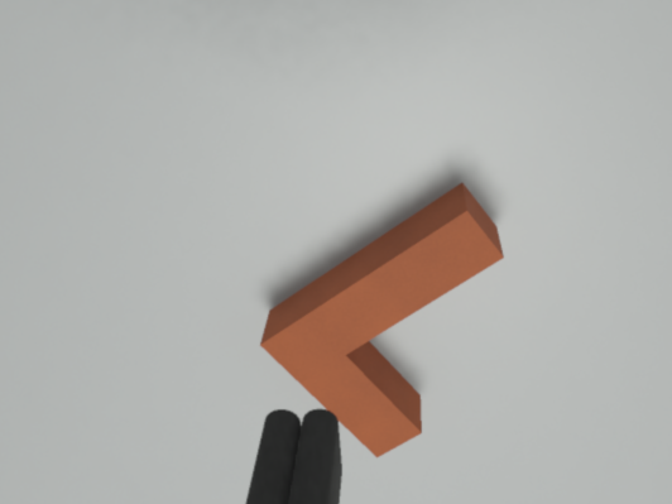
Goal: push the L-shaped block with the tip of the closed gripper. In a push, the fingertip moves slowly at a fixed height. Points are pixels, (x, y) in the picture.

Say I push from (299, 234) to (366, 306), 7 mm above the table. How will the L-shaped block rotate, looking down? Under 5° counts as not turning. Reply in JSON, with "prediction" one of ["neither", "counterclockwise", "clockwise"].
{"prediction": "neither"}
